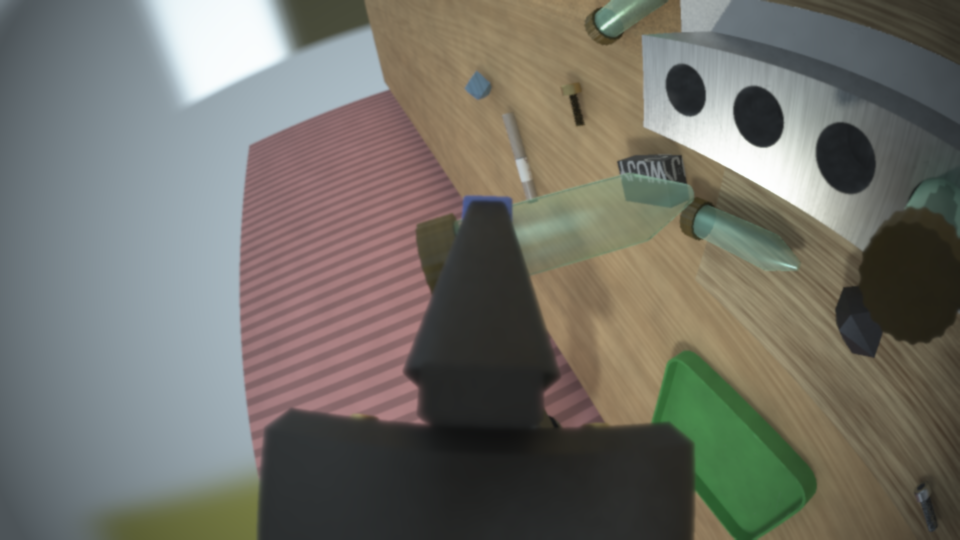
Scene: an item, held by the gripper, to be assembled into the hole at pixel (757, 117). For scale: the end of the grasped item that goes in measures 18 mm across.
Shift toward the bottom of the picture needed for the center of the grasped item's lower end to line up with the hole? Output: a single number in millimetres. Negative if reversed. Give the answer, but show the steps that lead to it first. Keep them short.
Tip at x=689, y=193, hole at x=757, y=117
Gap along the axis ≈ 34.6 mm
Pushed straight in, it lands at x=755, y=164
Its miss has a component of 43.7 px toward the bottom of the picture
Scale that way ≈ 3.26 px/mm
Offset = 43.7 / 3.26 = 13.4 mm
So: -13.4
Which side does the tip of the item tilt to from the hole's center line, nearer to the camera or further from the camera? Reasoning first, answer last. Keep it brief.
If it were straight, the item would be seen about 46° from end-on
It's seen about 61° from end-on
Its back end leans 61 - 46 = 15° further from the camera, so its tip points nearer to the camera
So: Nearer
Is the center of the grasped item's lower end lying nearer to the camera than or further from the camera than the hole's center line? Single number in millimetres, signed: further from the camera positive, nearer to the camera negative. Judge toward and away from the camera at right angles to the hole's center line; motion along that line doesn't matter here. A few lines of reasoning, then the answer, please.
Tip at x=689, y=193, hole at x=757, y=117
Gap along the axis ≈ 34.6 mm
Pushed straight in, it lands at x=755, y=164
Its miss has a component of 18.5 px further from the camera
Scale that way ≈ 2.43 px/mm
Offset = 18.5 / 2.43 = 7.6 mm
So: +7.6
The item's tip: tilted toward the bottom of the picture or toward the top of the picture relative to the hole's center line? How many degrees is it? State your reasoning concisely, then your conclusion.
Tip at x=689, y=193
50 mm back along its center line: x=510, y=243
If it were straight, that would be at x=527, y=262
The difference has a component of 21.2 px toward the top of the picture
At about 4.39 px/mm, that's 21.2 / 4.39 = 4.8 mm
Its back end leans asin(4.8 / 50) = 6° that way, so its tip points toward the bottom of the picture
So: 6 degrees down
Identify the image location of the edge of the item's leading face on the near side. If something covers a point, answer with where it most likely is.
x=693, y=191
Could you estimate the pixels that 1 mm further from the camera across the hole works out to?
2.5
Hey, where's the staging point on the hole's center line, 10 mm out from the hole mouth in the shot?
x=741, y=121
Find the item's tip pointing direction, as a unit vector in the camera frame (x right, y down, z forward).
[0.96, -0.28, -0.08]
